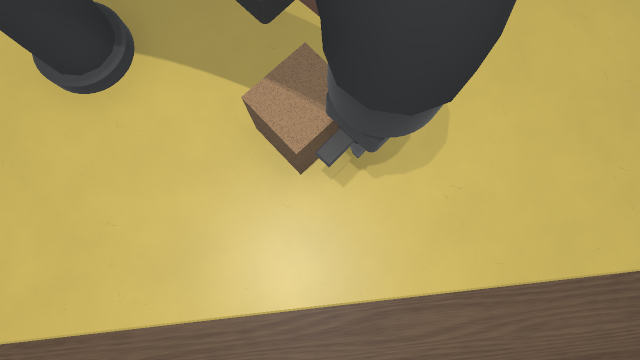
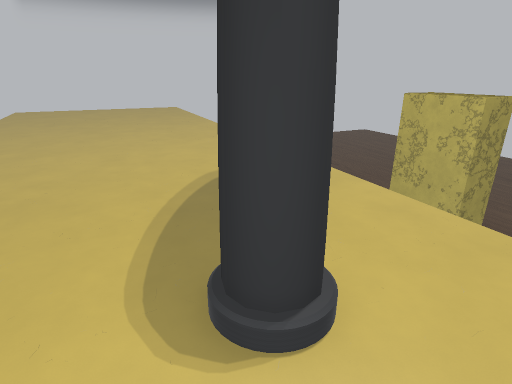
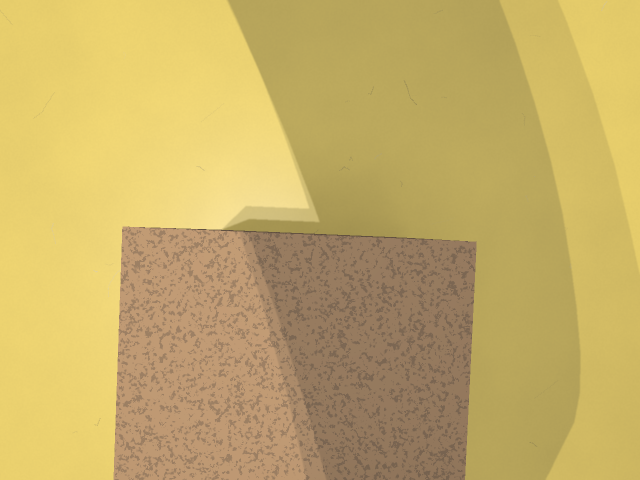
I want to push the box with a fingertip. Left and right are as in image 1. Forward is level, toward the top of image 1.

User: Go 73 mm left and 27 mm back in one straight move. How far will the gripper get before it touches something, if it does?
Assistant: About 36 mm
